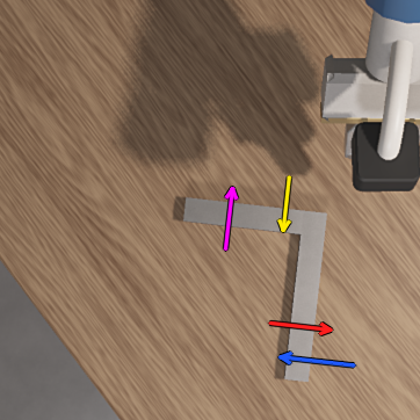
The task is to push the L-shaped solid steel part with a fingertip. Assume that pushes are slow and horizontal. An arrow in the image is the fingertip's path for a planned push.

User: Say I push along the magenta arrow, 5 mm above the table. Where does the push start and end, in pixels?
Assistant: From (225, 249) to (232, 188)

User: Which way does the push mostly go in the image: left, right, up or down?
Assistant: up

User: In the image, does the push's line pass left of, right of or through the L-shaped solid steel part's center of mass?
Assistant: Left of it

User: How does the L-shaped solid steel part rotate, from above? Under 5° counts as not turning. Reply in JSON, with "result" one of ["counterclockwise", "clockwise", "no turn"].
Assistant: {"result": "clockwise"}
